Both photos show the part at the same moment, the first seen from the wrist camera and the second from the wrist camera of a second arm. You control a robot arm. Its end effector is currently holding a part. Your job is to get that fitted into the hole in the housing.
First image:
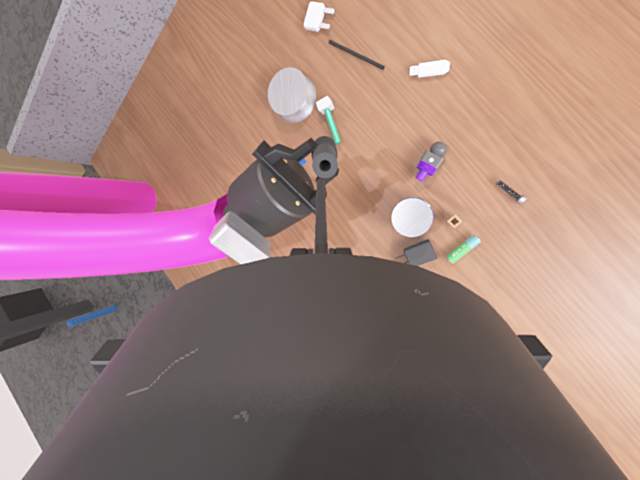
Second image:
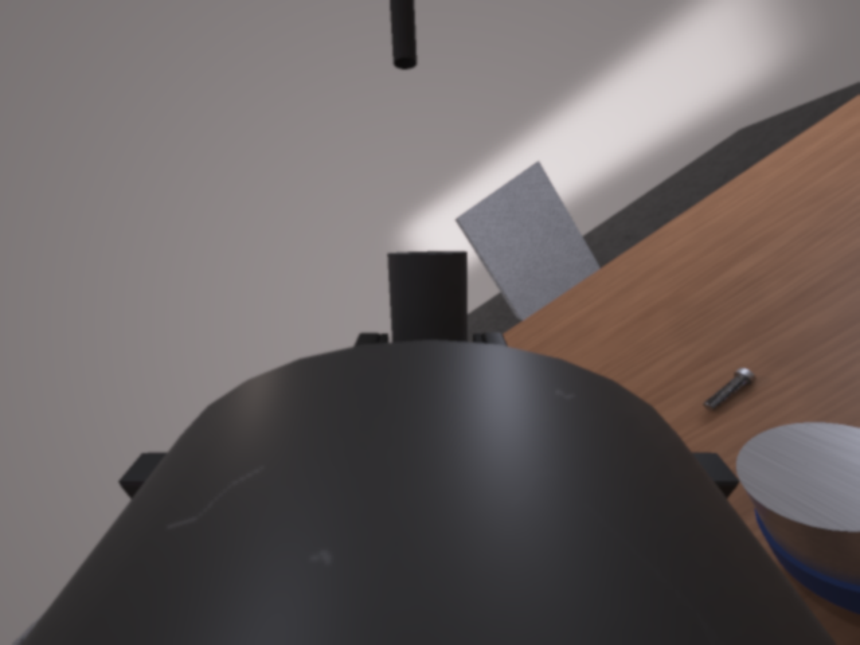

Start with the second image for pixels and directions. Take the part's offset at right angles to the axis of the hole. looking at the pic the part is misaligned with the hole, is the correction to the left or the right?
to the right
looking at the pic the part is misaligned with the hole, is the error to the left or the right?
to the left
